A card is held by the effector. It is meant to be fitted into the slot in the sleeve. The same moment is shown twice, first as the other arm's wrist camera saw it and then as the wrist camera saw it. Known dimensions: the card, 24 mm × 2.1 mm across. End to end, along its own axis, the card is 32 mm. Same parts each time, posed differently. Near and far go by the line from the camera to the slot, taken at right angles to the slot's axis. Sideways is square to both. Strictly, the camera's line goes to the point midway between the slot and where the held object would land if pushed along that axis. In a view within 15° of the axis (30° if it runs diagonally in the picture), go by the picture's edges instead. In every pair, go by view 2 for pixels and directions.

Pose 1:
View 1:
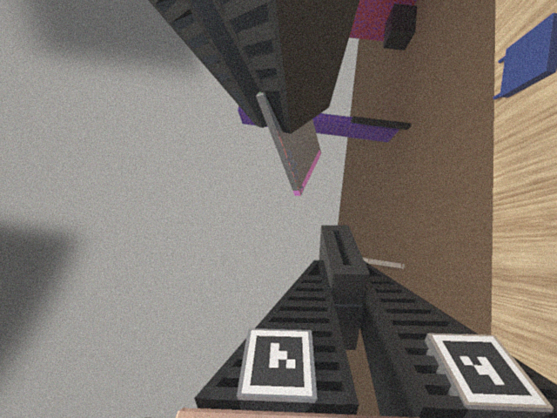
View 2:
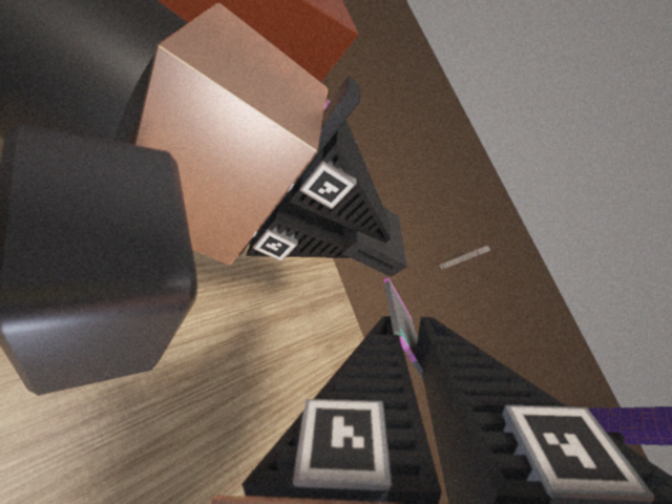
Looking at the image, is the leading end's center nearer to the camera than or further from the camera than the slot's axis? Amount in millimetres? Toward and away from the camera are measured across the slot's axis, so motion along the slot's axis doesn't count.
Nearer, 11.9 mm
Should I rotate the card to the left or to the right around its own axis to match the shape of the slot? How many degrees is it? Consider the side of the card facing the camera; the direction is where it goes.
Left, 24°
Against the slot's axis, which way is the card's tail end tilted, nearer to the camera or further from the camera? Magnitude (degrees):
Nearer, 23°
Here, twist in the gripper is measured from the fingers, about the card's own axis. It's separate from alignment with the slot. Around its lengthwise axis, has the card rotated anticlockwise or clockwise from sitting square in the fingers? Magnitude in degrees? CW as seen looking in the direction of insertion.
Anticlockwise, 29°
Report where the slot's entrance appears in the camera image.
(375, 260)

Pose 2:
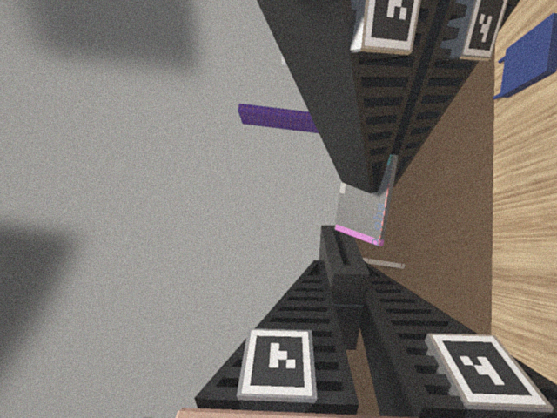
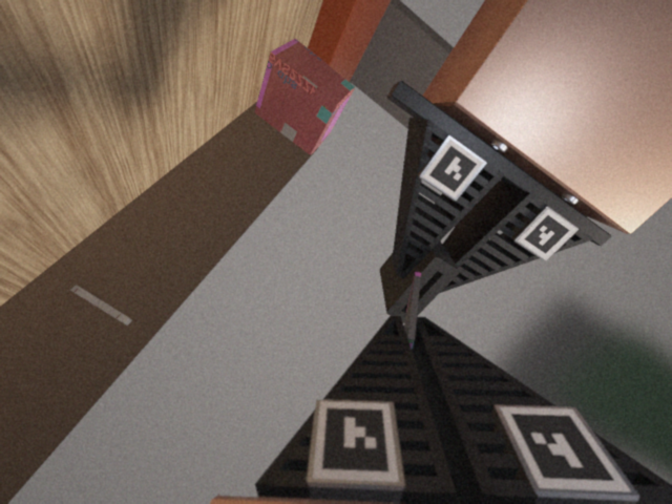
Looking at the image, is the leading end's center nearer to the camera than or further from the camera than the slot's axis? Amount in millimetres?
Nearer, 4.3 mm
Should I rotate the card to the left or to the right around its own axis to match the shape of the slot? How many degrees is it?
Right, 29°
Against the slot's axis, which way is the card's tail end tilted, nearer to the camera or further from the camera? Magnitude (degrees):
Further, 5°
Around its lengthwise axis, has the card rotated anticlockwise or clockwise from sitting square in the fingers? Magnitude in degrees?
Clockwise, 2°
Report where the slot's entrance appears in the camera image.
(421, 293)

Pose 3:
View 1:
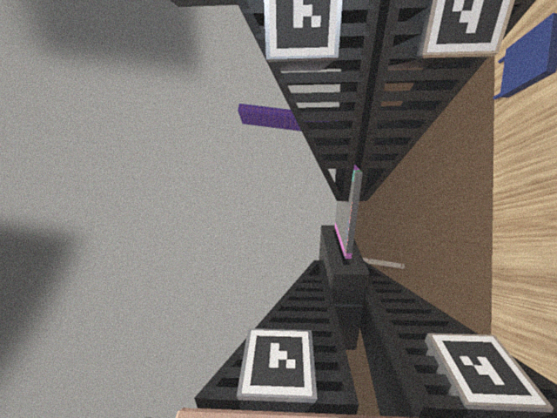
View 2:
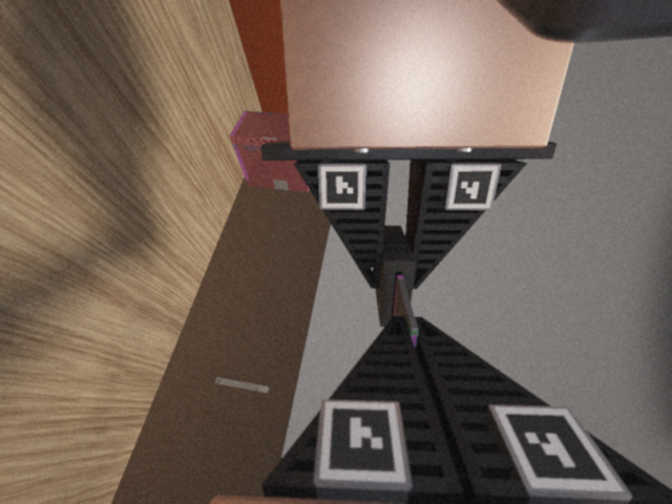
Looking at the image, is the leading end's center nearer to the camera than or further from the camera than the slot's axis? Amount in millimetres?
0.0 mm
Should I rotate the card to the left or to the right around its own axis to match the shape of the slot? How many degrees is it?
0°
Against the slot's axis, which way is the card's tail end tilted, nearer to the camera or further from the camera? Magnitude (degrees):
0°
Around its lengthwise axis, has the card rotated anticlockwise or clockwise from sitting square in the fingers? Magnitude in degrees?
0°
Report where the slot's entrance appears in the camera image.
(396, 296)
